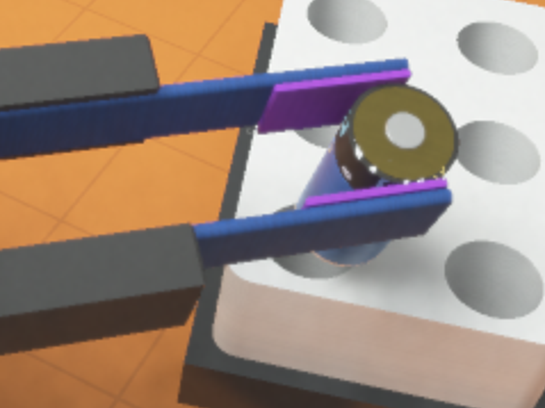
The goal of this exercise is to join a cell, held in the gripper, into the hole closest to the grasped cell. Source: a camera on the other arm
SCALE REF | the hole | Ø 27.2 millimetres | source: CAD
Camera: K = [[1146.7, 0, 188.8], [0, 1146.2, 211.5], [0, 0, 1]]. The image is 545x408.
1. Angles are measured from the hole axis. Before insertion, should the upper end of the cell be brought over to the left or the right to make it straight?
left
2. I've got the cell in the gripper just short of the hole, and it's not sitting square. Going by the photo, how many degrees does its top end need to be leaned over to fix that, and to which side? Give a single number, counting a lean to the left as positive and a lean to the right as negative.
8°
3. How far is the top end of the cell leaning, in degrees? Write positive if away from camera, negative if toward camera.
-16°
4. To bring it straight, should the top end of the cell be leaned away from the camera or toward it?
Lean it 16 degrees away from the camera.
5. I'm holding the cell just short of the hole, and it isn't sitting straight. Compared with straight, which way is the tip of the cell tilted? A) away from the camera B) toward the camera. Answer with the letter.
A
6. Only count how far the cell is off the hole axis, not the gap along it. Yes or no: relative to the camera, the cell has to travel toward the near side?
No
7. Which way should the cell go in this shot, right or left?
It should go left.
